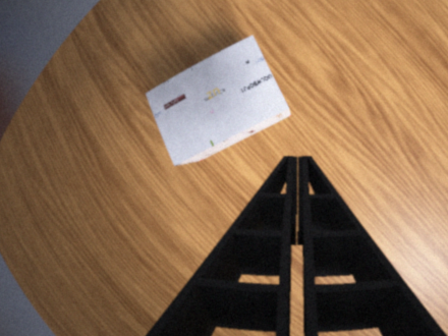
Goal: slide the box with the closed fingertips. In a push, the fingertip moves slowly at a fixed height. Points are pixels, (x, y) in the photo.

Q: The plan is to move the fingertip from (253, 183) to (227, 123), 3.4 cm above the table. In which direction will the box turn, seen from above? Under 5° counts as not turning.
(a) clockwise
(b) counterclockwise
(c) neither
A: c
